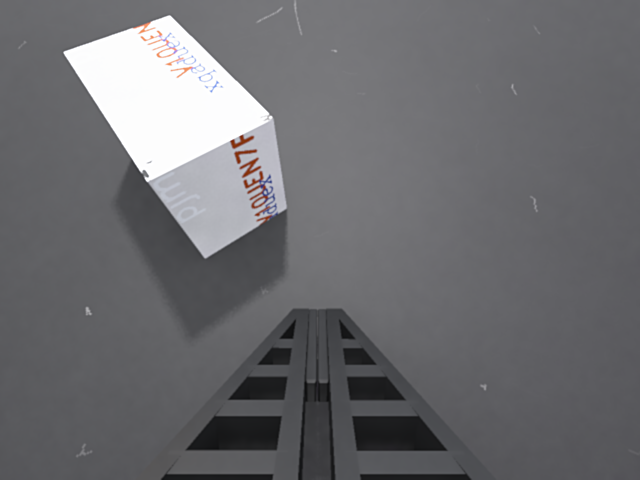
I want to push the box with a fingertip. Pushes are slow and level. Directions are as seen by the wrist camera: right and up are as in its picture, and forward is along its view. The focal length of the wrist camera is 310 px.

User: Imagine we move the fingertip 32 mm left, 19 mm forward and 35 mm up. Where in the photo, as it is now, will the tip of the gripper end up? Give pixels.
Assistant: (229, 206)

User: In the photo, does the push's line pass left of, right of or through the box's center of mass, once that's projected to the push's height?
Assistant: Through it

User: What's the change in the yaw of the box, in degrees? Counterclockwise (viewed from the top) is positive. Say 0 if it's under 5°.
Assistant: 0

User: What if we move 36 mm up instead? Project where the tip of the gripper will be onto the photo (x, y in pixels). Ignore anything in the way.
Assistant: (317, 196)

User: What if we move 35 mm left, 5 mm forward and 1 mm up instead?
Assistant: (207, 310)
